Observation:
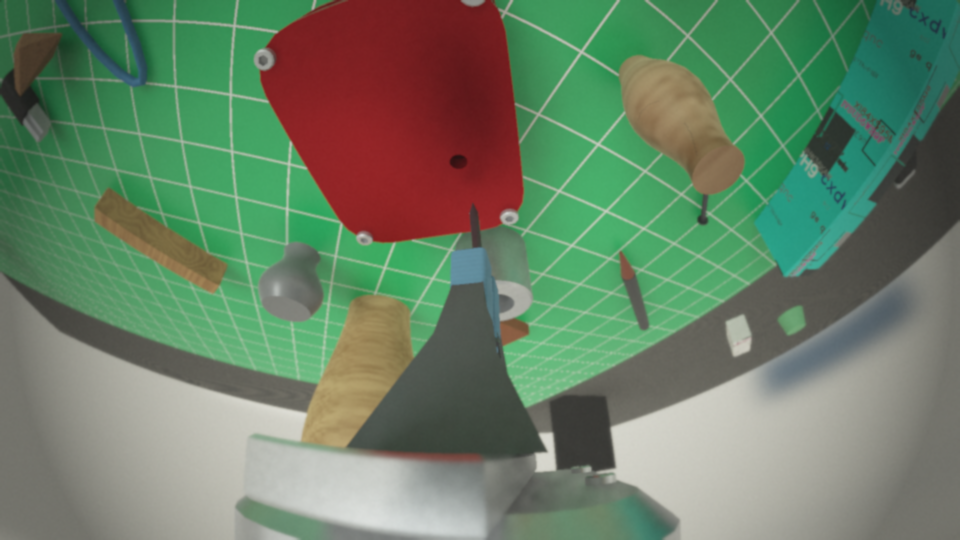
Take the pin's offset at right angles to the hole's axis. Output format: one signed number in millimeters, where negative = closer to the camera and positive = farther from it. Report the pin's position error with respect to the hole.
12.4

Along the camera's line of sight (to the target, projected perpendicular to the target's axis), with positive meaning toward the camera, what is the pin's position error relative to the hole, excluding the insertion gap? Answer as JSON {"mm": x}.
{"mm": -12.4}

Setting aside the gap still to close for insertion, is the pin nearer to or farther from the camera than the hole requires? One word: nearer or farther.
farther

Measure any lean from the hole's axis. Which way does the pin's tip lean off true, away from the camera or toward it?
Toward

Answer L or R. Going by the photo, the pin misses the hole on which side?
R

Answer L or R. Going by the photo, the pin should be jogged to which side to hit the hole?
L

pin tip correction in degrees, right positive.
3

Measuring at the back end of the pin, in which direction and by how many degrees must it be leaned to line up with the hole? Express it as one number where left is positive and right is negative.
+3°

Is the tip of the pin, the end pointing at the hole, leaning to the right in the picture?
No
